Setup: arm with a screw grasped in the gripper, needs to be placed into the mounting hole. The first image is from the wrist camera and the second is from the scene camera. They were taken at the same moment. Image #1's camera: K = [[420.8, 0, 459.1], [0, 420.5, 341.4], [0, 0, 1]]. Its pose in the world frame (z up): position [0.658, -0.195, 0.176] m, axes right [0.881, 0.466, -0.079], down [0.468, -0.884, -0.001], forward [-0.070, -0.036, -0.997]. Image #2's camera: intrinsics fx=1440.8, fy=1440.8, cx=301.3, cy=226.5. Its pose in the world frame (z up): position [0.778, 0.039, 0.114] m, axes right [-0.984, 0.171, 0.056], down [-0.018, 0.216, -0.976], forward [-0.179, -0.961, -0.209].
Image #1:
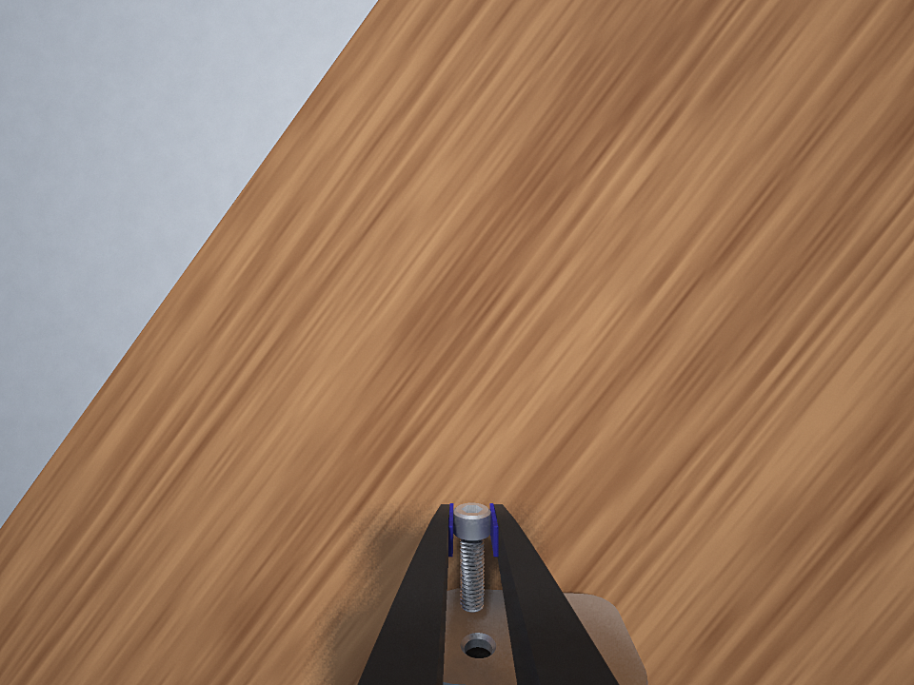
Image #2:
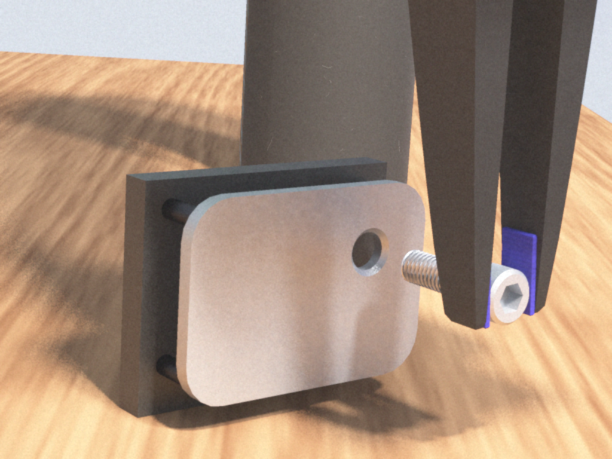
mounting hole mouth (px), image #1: (478, 645)
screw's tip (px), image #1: (472, 605)
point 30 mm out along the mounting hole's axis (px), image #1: (478, 553)
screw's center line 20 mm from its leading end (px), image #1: (472, 544)
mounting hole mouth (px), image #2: (370, 252)
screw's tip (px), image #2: (412, 265)
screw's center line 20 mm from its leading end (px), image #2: (472, 285)
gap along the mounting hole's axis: 12.6 mm
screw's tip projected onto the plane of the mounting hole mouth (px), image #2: (376, 254)
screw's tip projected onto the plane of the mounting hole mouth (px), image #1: (472, 643)
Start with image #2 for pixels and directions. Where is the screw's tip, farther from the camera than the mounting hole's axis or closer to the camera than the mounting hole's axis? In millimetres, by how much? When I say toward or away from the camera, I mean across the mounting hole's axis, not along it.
2.2 mm farther
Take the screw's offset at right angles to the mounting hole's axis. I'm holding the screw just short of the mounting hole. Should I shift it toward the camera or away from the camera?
I should shift it toward the camera.
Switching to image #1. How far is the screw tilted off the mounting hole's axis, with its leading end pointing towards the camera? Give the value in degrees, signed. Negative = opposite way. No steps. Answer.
0
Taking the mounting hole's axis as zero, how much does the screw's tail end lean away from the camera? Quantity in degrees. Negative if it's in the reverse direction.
0
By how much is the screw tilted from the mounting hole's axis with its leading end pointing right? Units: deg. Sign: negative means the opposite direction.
0
